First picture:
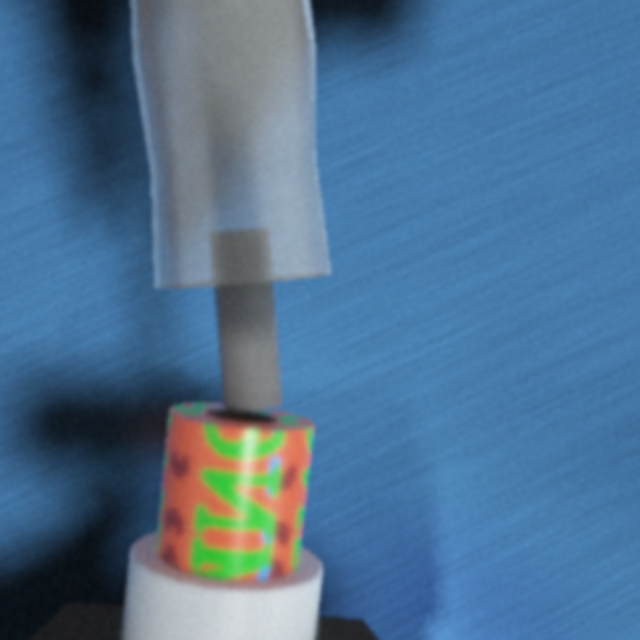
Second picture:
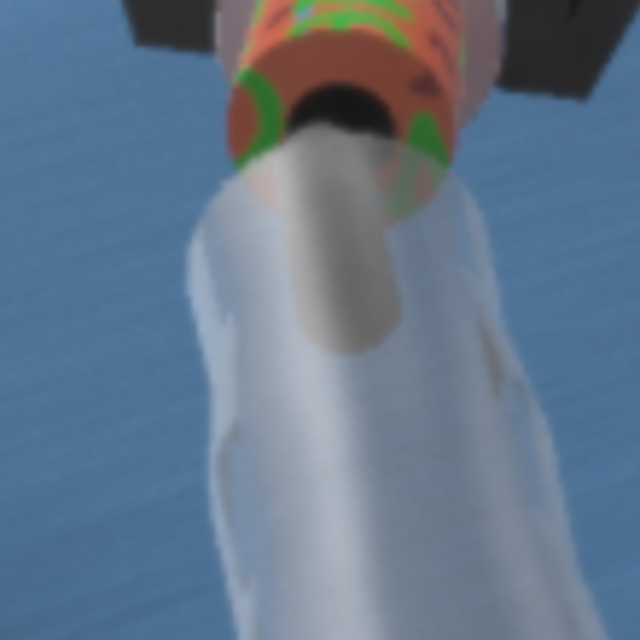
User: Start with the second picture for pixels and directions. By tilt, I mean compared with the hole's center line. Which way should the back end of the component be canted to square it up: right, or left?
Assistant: It should be canted left.

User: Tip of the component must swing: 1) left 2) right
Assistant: 2

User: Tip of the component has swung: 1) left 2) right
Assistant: 1

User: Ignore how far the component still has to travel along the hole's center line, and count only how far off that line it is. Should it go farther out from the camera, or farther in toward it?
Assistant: Farther in toward the camera, 1.3 mm.

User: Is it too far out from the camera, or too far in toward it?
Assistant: Too far out from the camera, 1.3 mm.
